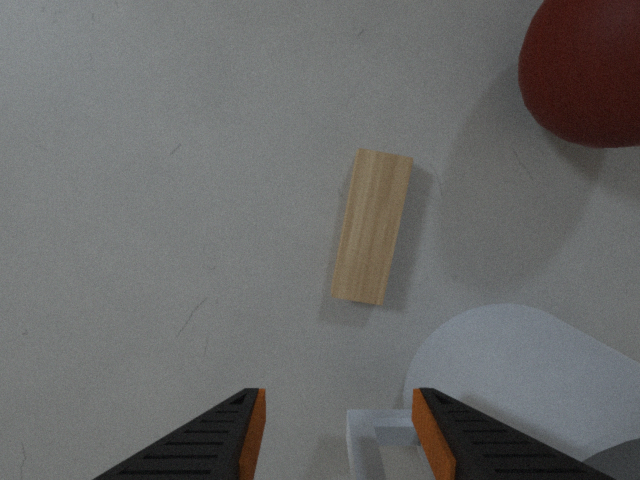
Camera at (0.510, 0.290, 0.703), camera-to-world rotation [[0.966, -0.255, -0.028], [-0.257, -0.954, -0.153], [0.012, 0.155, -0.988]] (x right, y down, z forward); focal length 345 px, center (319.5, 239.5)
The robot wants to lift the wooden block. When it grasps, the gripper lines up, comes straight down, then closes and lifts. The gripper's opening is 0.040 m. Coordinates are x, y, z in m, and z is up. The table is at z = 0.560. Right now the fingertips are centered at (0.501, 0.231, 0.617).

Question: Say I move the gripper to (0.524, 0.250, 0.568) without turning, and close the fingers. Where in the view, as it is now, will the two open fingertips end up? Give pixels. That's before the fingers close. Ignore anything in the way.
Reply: (325, 272) and (424, 273)

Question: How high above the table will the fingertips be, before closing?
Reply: 0.008 m

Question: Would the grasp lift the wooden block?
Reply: Yes.

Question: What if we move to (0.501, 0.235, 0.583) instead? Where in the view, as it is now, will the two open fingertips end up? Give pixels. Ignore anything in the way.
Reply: (275, 334) and (383, 335)
